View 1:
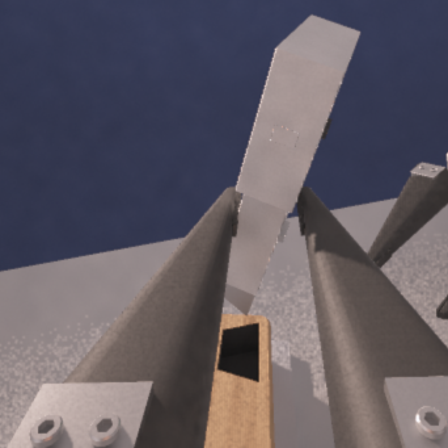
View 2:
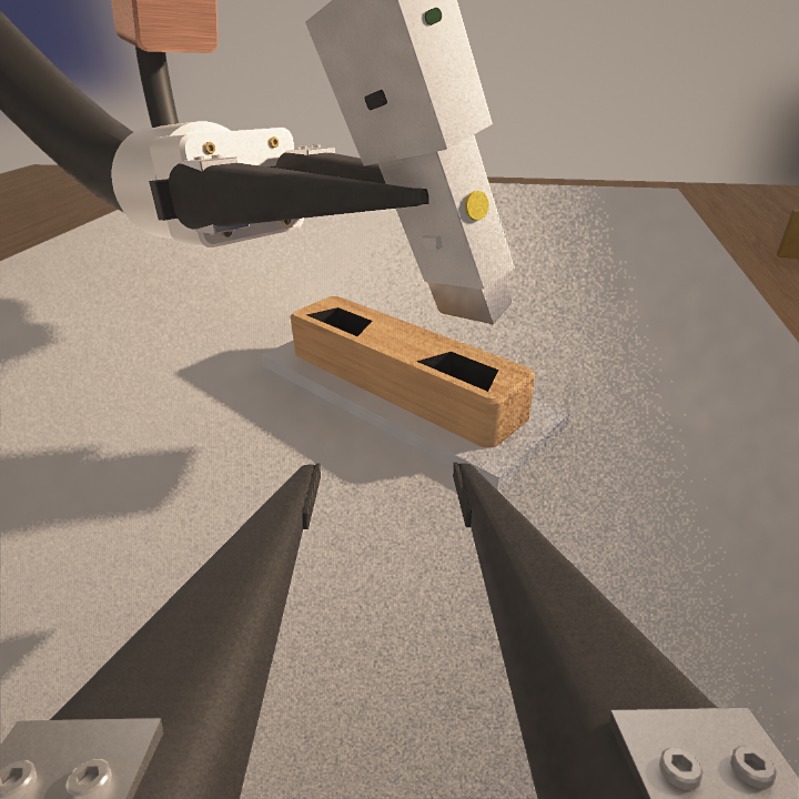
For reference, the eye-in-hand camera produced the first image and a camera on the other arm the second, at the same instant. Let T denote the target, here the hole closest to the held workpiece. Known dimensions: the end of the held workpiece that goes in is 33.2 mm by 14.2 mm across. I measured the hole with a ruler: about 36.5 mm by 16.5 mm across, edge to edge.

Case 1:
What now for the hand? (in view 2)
Tilt the held workpiece's rear end 21 degrees to the right, pivoting on its tip. Turn it 14 degrees anticlockwise, as seen from its rear end. Shift the held workpiece 5.1 mm to the left and 3.5 mm further from the camera. Then slide it straight in.
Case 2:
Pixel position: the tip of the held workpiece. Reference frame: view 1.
[243, 280]
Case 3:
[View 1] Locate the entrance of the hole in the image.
[239, 348]
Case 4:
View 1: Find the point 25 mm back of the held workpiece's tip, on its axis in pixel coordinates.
[257, 236]
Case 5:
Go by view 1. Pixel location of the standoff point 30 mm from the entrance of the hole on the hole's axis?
[242, 283]
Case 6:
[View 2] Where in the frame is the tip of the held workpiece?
[478, 309]
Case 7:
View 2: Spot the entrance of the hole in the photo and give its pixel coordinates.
[462, 367]
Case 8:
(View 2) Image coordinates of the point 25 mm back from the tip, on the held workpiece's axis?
[457, 248]
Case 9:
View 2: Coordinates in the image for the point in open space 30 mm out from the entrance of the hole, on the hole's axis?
[465, 299]
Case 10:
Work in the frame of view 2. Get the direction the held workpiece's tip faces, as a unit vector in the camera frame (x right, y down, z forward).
[0.37, 0.80, 0.47]
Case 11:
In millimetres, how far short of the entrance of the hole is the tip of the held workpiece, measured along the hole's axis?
27.7 mm
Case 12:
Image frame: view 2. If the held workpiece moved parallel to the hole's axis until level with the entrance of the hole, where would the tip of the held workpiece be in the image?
[474, 372]
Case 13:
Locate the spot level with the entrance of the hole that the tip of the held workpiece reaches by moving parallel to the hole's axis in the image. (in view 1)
[240, 339]
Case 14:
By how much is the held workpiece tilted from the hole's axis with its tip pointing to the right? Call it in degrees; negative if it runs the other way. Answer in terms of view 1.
-11
